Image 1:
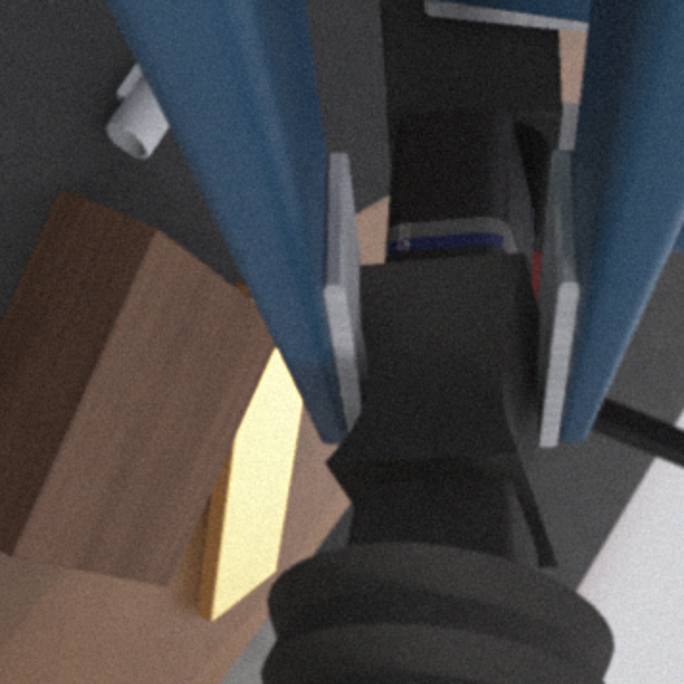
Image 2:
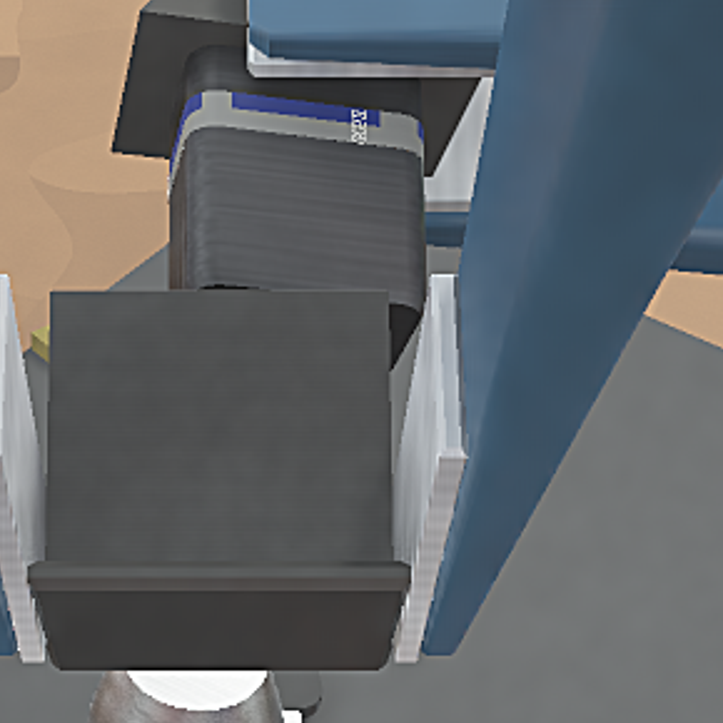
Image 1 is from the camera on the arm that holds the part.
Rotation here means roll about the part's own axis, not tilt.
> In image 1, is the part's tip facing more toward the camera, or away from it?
away
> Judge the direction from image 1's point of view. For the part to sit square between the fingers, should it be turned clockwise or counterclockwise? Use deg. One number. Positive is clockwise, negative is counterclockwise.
10.8
